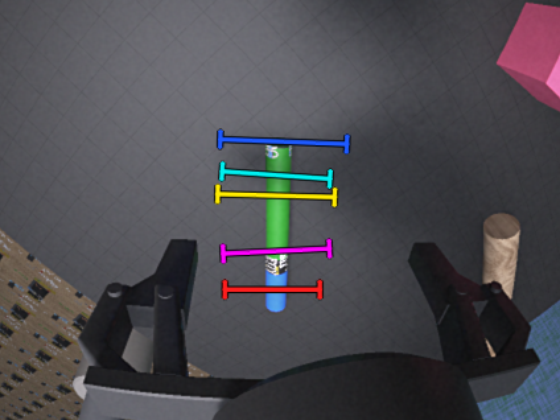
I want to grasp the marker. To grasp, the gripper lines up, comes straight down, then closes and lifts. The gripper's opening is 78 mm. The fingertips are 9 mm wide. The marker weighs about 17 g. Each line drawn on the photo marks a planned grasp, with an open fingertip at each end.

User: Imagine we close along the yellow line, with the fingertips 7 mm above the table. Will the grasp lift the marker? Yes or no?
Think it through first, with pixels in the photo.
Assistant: Open fingertips: (217, 194) and (334, 197)
Way in: clear.
The fingers overlap it by 9 mm from their tips.
Width at the pads: 16 mm
Once gripped, the pads press on it head-on.
Weight: about 17 g
Center of mass: (277, 236), 32 mm horizontally from the middle of where it's gripped
The pads can hold that.
Answer: Yes
